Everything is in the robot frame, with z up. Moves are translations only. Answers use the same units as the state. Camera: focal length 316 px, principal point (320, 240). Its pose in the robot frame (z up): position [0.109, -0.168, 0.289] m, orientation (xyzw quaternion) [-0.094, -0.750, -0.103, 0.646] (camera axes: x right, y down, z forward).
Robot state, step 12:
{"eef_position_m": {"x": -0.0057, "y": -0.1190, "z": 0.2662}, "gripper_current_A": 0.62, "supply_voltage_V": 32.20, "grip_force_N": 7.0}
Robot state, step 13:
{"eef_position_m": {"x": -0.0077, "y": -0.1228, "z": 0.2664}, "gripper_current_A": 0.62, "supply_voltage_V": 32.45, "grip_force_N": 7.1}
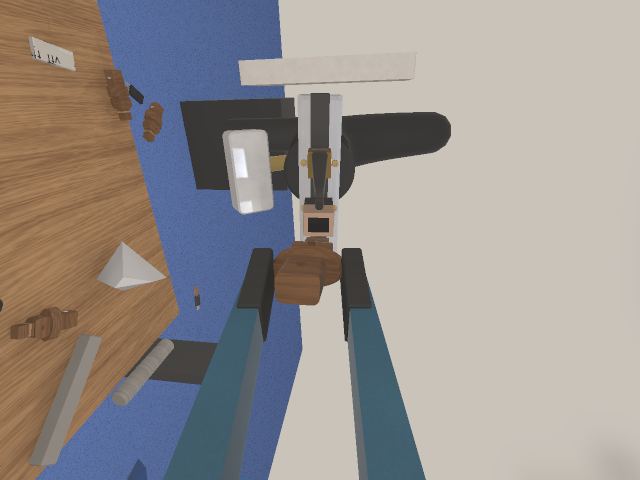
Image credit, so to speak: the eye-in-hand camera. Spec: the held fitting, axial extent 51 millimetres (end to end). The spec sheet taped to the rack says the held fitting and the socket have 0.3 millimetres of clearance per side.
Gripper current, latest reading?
0.62 A

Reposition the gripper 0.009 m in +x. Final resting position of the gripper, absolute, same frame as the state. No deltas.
{"x": 0.0013, "y": -0.1228, "z": 0.2664}

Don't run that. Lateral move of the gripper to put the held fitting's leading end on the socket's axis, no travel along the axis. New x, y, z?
{"x": -0.0071, "y": -0.1264, "z": 0.2667}
